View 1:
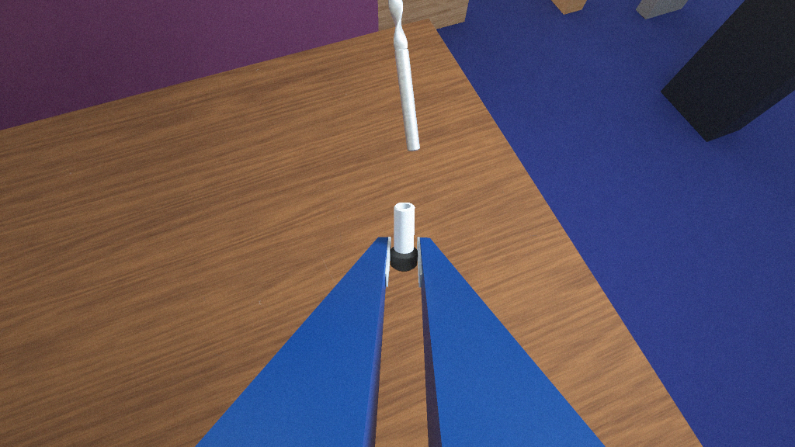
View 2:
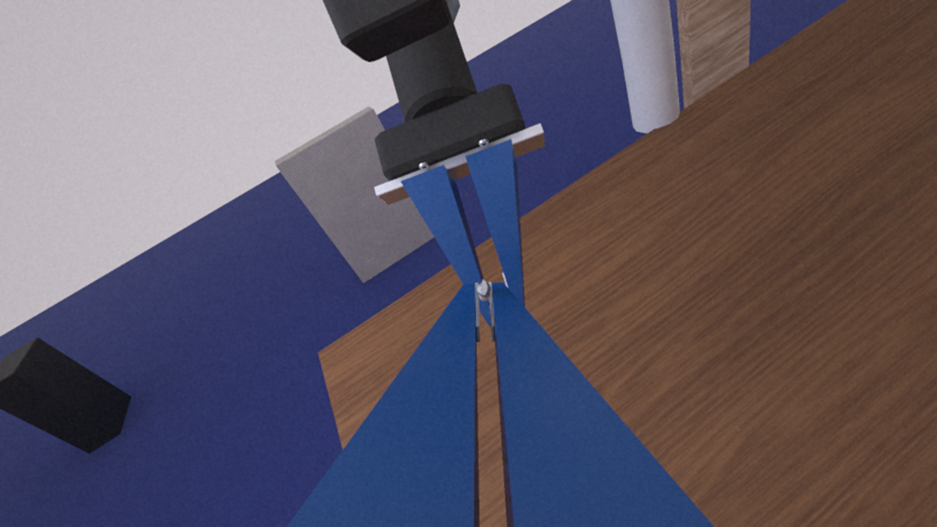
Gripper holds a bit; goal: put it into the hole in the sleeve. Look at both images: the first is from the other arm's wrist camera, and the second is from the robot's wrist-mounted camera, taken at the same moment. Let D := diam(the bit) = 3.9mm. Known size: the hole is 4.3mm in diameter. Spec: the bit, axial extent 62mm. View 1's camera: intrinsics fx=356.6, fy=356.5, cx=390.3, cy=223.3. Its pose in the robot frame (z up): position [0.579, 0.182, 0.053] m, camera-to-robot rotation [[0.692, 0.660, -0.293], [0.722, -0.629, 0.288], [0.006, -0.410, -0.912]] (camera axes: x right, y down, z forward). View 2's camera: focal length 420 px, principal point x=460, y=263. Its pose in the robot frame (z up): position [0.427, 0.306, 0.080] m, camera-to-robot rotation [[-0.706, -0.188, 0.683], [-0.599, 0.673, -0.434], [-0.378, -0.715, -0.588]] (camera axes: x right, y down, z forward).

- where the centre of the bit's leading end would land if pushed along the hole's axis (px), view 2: x=491, y=301
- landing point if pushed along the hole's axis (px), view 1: x=412, y=209
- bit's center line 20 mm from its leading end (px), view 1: x=405, y=80
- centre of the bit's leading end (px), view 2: x=483, y=296
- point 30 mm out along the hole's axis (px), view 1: x=405, y=113
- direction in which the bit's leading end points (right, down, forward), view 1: [0.14, 0.93, 0.33]
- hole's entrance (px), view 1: x=404, y=206
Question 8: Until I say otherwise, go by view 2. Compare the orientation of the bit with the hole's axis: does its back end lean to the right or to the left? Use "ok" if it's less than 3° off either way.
right
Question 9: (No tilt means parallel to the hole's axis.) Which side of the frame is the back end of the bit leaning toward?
Right
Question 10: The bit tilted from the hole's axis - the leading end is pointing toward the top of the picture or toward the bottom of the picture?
up
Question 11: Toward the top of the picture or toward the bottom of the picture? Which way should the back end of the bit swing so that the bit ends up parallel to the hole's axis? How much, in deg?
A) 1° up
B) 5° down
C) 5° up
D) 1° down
C
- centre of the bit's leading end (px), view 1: x=413, y=150
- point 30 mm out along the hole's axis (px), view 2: x=487, y=297
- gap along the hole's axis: 19.7 mm
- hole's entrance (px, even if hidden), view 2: x=498, y=304
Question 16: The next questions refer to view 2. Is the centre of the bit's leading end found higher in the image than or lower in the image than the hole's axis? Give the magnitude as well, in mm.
higher, 1.5 mm
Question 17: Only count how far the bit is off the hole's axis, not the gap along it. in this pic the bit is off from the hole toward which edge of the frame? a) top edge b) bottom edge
a
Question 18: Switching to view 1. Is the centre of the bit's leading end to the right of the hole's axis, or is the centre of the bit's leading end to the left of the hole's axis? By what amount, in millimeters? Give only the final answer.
right, 2.6 mm
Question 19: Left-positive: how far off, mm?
-2.6 mm
